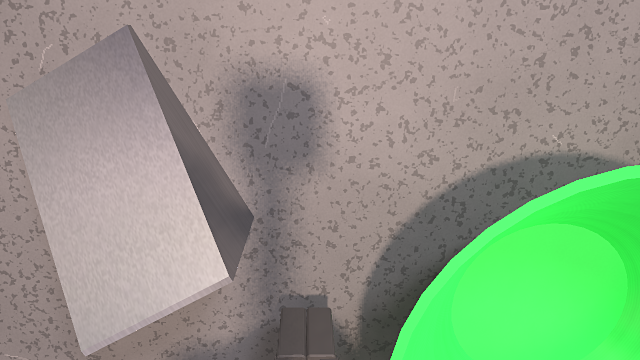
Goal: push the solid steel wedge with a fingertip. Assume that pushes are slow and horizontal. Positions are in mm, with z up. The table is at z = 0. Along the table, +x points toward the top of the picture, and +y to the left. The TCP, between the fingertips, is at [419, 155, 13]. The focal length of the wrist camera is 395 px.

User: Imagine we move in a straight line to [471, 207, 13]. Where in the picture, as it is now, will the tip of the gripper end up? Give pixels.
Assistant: [154, 206]

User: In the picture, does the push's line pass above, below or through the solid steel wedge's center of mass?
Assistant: Through it

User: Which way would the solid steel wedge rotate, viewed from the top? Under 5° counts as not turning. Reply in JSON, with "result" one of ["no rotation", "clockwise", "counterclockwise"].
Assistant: {"result": "no rotation"}
